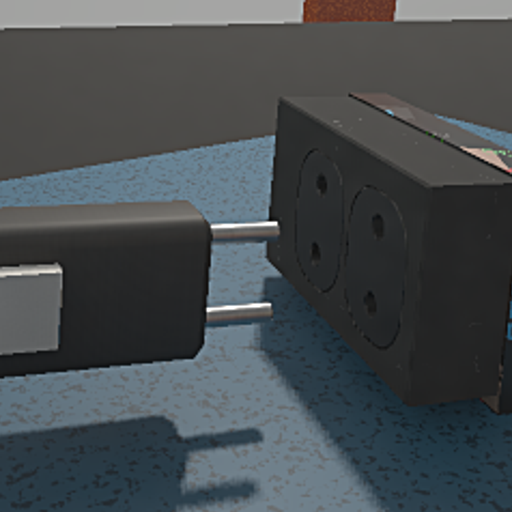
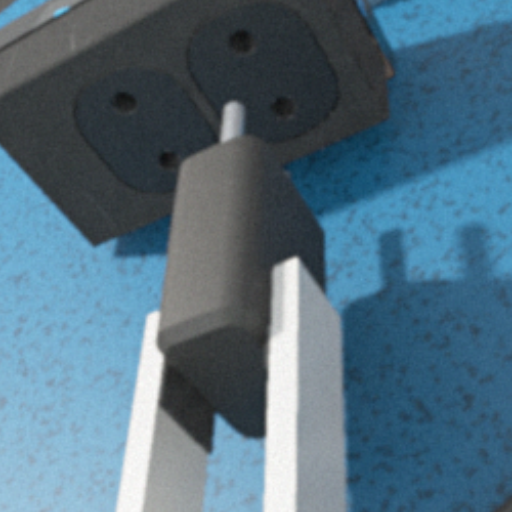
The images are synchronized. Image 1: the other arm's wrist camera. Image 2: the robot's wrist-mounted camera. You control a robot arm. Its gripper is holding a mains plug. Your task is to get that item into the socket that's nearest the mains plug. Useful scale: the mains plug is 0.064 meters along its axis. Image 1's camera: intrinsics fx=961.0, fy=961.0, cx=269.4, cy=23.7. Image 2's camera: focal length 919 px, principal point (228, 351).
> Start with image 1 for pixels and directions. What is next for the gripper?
It's lined up and straight, so push it straight in.
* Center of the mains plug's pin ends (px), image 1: (273, 272)
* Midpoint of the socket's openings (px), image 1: (373, 265)
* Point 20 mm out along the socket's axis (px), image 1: (295, 271)
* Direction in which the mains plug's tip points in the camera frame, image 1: [0.93, 0.03, 0.37]
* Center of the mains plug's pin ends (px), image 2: (258, 144)
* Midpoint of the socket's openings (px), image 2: (263, 76)
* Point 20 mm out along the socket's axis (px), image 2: (260, 129)
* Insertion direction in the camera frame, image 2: [0.06, -0.75, 0.65]
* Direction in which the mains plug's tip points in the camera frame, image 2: [0.06, -0.75, 0.66]
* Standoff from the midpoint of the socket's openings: 25.2 mm
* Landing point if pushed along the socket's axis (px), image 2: (262, 77)
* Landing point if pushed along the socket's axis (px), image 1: (373, 265)
